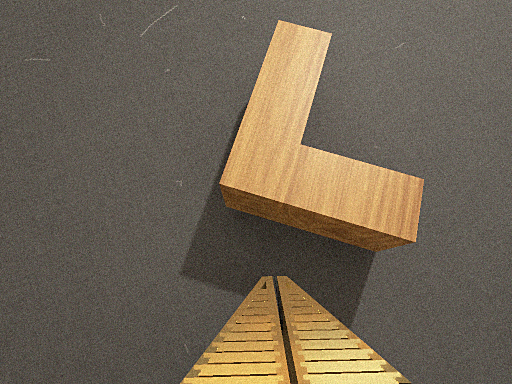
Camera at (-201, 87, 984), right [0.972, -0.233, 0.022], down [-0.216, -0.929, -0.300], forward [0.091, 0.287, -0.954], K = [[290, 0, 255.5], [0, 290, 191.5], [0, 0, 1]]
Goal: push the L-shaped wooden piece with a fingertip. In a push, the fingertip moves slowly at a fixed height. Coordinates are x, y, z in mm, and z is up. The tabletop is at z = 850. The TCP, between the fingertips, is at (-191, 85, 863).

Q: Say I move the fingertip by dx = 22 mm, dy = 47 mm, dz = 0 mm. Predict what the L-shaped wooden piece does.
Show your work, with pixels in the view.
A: The push goes from (274, 283) to (294, 165).
In the view, it goes mostly up.
The center of mass is at (299, 151).
The push's line passes through the center of mass.
Pushing up, through the center of mass, slides it with almost no turn.
Answer: It slides along with almost no turn.

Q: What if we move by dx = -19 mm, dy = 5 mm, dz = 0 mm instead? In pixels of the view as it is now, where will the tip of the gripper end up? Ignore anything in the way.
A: (225, 281)

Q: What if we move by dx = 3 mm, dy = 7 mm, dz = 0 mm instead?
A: (277, 263)

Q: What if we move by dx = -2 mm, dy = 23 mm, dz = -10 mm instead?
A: (255, 232)

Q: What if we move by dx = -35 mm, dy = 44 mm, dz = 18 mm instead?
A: (158, 186)
